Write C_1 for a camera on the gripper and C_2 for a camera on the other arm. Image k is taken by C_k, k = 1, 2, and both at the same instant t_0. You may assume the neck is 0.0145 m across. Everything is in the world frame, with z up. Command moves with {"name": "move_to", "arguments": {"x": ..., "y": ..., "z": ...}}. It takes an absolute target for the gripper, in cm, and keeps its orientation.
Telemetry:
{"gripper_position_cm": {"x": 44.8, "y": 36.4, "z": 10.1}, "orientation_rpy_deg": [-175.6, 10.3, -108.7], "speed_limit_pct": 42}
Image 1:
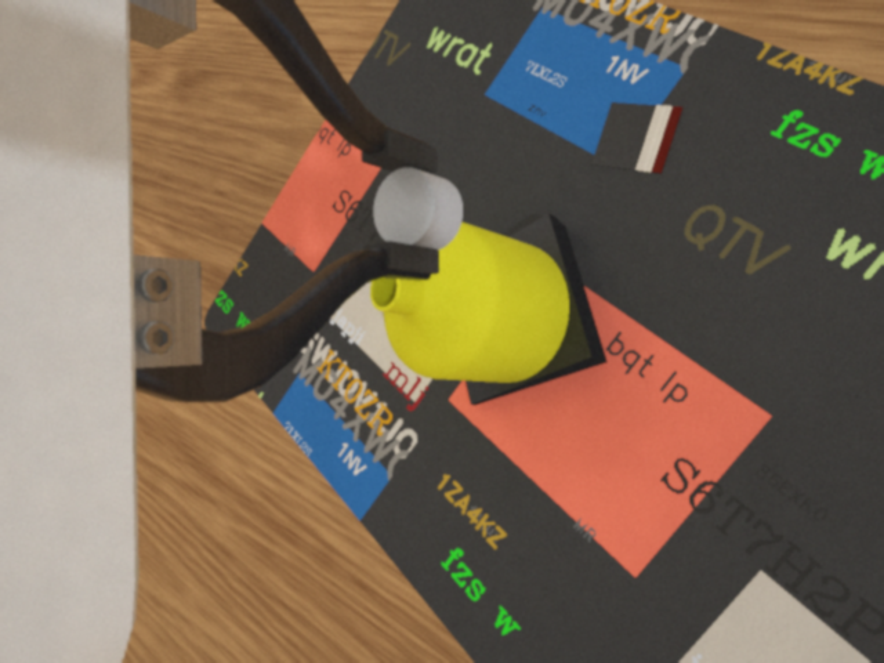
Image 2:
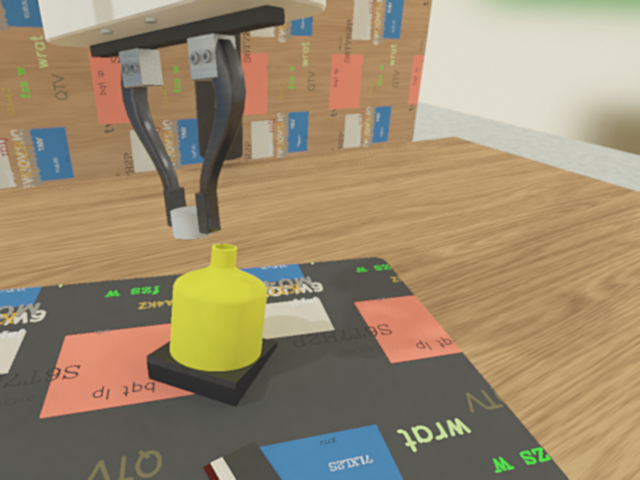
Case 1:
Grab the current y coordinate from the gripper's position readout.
36.4 cm
